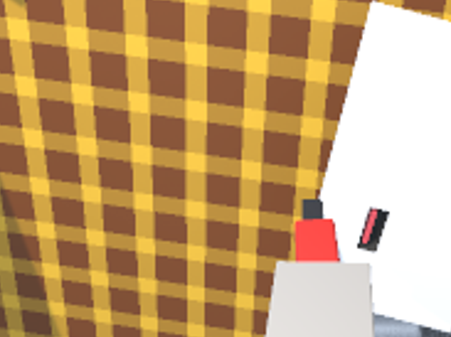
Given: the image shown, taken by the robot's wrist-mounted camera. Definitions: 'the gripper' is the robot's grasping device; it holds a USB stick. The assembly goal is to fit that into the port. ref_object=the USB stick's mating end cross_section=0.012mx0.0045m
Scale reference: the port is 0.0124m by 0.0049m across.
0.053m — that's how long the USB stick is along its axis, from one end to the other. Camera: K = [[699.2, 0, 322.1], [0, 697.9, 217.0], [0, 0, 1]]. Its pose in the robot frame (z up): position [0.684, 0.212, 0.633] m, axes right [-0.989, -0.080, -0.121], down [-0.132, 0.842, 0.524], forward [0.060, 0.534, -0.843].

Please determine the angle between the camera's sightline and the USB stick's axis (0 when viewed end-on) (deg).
34°

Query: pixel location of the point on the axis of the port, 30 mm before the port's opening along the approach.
(363, 309)

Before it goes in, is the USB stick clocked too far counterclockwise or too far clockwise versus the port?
counterclockwise

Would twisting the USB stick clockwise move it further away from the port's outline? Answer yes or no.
No

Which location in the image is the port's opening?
(372, 230)

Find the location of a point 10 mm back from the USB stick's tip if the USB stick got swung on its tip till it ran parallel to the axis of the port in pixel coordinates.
(305, 246)

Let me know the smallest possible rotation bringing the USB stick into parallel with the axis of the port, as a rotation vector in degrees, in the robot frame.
[1, 11, 0]

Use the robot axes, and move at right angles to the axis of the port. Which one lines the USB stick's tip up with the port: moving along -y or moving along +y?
+y

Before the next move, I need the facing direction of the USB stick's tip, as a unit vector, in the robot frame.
[0.19, -0.02, -0.98]

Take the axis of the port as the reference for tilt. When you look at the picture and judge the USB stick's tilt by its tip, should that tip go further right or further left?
The tip should go further right.

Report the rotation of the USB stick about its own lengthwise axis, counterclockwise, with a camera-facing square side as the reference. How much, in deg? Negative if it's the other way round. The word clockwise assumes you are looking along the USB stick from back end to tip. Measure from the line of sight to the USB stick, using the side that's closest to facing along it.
-4

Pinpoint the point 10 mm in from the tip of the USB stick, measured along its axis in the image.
(314, 248)

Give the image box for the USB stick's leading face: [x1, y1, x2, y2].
[301, 198, 322, 243]

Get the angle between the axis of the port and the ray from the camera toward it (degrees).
33°

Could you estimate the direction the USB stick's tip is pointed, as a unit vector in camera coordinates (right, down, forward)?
[-0.06, -0.56, 0.83]

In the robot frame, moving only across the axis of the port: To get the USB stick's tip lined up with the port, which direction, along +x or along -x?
-x

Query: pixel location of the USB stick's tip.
(311, 221)

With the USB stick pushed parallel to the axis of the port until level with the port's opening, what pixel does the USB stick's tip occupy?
(318, 195)

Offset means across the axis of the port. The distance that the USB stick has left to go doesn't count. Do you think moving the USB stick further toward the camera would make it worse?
Yes
